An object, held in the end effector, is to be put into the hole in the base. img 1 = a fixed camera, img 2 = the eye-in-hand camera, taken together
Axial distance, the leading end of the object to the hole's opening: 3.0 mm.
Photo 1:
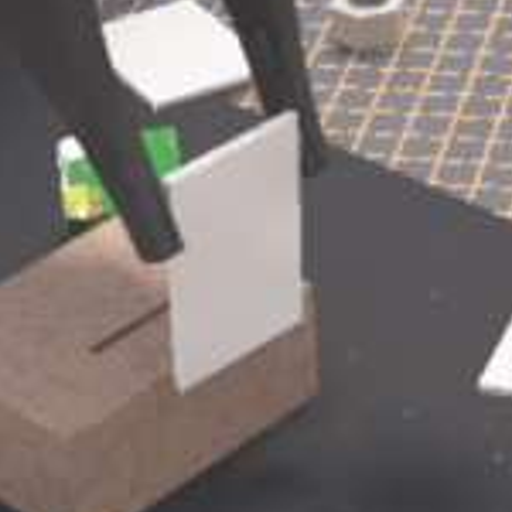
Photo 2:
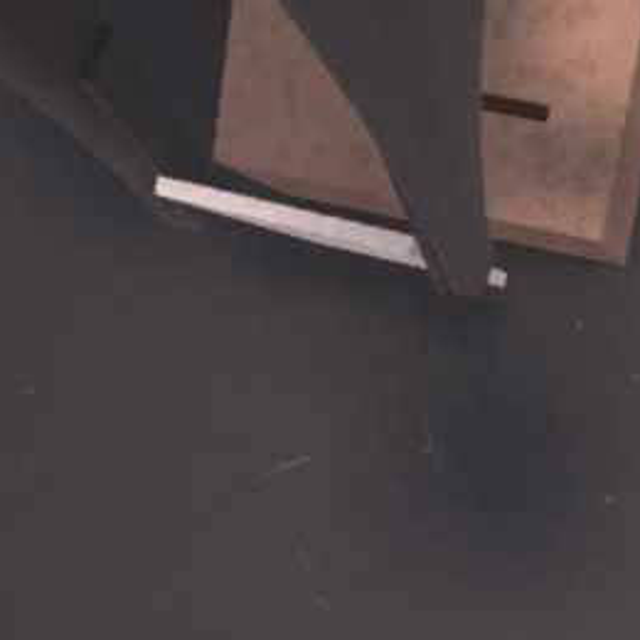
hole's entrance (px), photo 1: [151, 315]
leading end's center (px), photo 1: [239, 353]
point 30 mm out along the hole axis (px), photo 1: [137, 196]
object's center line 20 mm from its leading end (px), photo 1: [236, 273]
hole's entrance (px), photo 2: [451, 94]
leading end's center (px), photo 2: [411, 257]
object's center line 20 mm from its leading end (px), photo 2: [368, 243]
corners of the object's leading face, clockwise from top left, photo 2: [318, 228], [506, 273], [504, 287], [316, 242]
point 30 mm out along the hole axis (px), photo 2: [388, 31]
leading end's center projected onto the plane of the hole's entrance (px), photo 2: [416, 260]
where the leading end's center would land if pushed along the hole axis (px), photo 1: [240, 364]

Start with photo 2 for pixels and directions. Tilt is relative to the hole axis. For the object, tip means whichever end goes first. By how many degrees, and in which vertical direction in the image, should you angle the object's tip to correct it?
2° down

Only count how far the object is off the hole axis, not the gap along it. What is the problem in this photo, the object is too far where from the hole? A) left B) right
A

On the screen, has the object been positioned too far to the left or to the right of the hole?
It has been positioned too far to the left.

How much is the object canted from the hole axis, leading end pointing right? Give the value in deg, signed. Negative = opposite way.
-1

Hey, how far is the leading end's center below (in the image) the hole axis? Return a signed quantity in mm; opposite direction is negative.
28

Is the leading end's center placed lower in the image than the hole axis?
yes

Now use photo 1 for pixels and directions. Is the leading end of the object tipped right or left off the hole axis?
left

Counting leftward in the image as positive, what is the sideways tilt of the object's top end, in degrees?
-2°

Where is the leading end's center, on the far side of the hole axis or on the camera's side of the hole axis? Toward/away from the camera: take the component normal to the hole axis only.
camera's side

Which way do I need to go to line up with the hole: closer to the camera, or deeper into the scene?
Deeper into the scene.
